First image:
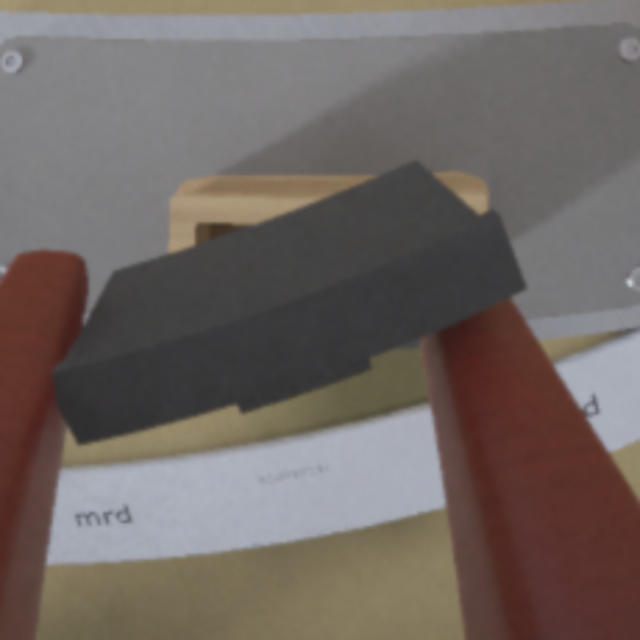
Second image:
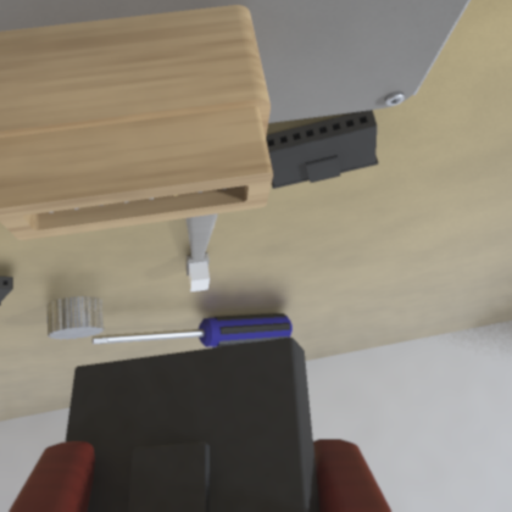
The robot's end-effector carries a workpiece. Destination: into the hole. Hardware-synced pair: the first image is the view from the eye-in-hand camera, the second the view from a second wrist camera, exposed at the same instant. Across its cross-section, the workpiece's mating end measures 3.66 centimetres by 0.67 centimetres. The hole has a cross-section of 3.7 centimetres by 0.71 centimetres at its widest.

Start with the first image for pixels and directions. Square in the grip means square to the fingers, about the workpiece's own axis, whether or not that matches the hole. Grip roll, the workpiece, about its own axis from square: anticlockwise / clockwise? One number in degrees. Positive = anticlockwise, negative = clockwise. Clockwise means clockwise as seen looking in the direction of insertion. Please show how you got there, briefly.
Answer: Across its leading end, its midline runs from (121, 296) to (428, 184)
Square in the fingers, that would run from (109, 242) to (438, 239)
So it's rolled about 21° anticlockwise
=> +21
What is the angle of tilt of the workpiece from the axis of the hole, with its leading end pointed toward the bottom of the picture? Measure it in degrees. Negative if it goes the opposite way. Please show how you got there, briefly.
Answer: Leading end at (274, 246)
20 mm back along its center line: (281, 308)
If it were straight, that would be at (249, 273)
The difference has a component of 35.9 px toward the bottom of the picture
At about 10.75 px/mm, that's 35.9 / 10.75 = 3.3 mm
Its tail end leans asin(3.3 / 20) = 9° that way, so its leading end points toward the top of the picture
=> -9
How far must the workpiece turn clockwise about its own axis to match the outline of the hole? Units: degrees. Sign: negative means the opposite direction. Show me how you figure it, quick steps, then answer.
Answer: Across its leading end, its midline runs from (121, 296) to (428, 184)
Matched to the hole, that would run from (109, 242) to (438, 239)
So it's rolled about 21° anticlockwise
=> +21
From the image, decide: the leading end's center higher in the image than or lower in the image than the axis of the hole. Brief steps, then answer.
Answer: Leading end at (274, 246), hole at (326, 249)
Gap along the axis ≈ 24.7 mm
Pushed straight in, it lands at (294, 225)
Its miss has a component of 24.0 px toward the top of the picture
Scale that way ≈ 6.87 px/mm
Offset = 24.0 / 6.87 = 3.5 mm
=> Higher
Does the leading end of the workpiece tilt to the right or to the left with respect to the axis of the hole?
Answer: Left
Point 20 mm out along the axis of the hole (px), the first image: (318, 270)
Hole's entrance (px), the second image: (139, 208)
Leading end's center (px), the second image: (185, 358)
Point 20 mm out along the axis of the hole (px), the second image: (151, 328)
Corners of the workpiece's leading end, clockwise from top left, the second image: (73, 365), (293, 335), (305, 349), (96, 376)
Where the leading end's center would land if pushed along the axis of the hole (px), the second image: (168, 212)
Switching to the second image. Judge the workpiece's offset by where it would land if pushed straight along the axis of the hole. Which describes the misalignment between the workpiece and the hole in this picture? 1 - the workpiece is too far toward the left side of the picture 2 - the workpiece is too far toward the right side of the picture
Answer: 2
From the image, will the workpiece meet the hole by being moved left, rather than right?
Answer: Yes
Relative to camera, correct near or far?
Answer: Near
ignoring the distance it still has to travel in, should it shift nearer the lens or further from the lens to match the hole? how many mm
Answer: nearer the lens, 3.2 mm
